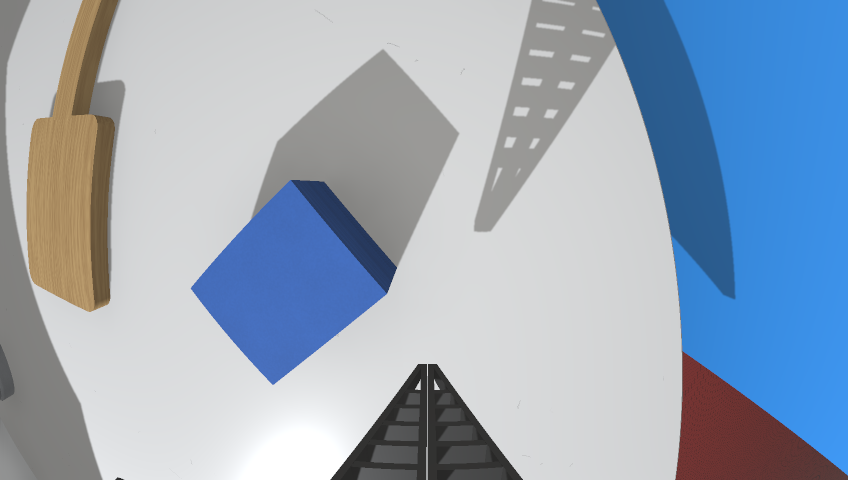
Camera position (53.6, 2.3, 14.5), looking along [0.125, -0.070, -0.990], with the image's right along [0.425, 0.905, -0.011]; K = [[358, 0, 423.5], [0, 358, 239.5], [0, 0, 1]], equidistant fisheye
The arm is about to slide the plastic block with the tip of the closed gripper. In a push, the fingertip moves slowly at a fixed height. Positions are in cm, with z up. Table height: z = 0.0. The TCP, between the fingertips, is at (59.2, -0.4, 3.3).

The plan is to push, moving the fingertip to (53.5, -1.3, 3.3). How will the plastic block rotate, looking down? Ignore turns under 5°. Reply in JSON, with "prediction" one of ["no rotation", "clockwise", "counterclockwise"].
{"prediction": "counterclockwise"}

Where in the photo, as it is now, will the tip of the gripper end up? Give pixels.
(326, 234)

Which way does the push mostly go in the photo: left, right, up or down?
up

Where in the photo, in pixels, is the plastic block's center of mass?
(296, 278)

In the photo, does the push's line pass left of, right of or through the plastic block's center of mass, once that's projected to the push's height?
Right of it
